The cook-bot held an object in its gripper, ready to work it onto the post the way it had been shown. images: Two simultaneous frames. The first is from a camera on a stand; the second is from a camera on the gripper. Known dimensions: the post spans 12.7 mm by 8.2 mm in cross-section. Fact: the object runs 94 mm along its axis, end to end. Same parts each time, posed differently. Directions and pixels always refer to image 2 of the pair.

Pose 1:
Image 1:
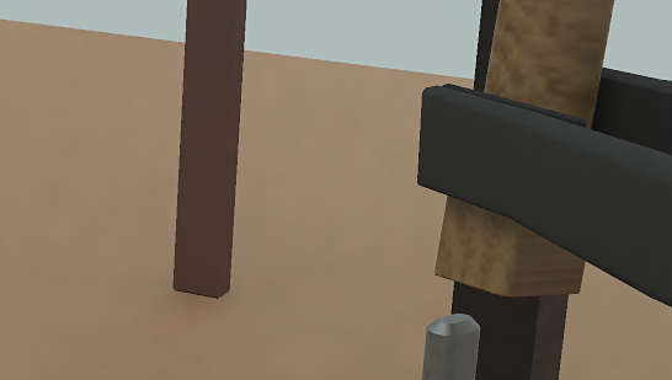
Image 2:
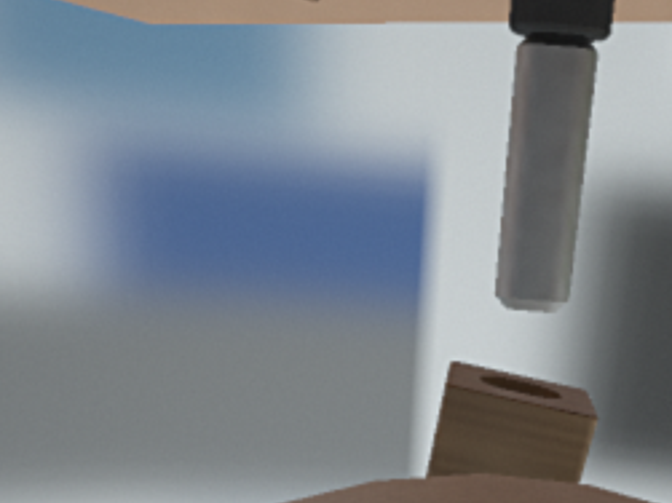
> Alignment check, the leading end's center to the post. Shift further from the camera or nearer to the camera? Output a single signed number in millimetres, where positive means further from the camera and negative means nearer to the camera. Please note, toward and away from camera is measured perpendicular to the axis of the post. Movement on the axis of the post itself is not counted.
12.1
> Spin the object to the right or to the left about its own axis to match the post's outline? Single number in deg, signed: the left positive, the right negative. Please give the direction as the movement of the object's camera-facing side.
0
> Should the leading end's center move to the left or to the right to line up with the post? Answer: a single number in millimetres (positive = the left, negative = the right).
-0.3
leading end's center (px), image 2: (520, 387)
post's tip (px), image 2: (530, 309)
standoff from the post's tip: 10.9 mm

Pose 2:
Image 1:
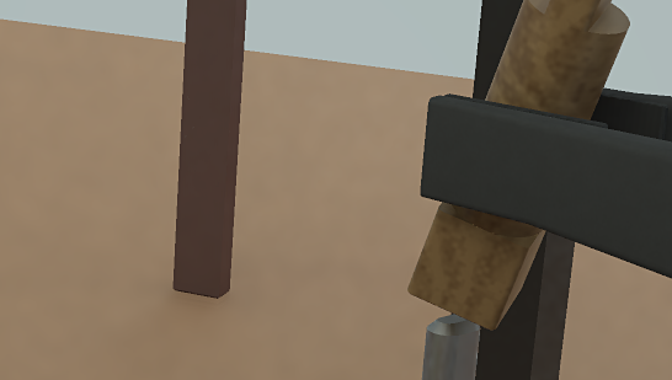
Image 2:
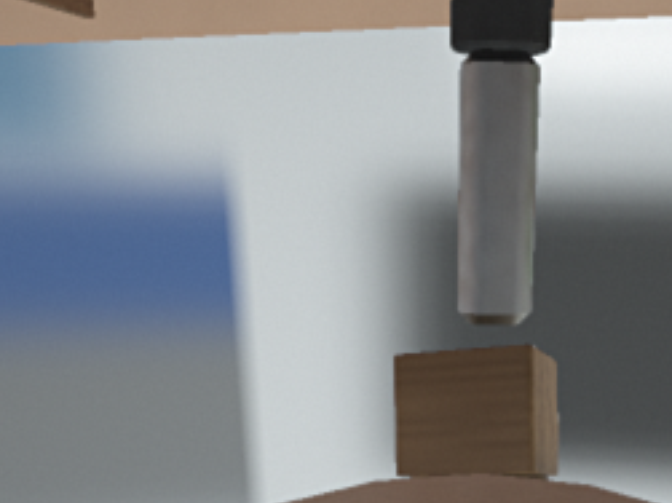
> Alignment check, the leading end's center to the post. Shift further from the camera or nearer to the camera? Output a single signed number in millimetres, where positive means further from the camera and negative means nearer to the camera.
0.3
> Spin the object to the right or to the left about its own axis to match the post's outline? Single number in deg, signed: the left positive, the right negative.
-28
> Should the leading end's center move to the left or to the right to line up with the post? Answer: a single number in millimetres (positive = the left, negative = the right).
-2.7
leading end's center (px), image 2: (477, 358)
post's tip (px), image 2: (493, 323)
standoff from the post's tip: 5.9 mm
